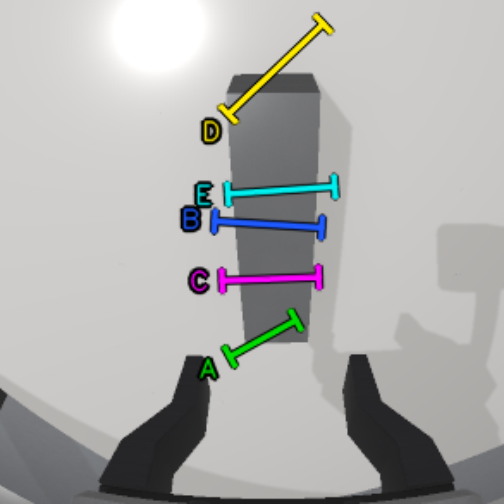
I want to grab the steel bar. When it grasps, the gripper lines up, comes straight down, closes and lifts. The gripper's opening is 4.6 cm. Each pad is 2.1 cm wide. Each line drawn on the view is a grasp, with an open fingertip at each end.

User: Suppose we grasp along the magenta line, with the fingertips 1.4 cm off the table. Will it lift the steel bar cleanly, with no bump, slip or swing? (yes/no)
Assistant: no
